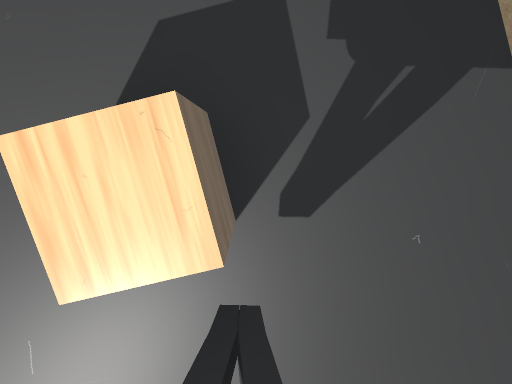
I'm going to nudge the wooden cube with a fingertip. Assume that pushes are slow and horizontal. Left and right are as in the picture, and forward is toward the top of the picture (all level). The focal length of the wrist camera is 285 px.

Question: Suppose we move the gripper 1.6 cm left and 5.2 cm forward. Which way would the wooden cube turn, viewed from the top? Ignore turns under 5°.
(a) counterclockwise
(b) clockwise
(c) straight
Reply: a

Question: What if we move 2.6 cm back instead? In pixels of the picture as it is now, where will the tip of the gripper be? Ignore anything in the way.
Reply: (240, 368)

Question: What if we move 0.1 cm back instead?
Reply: (239, 320)
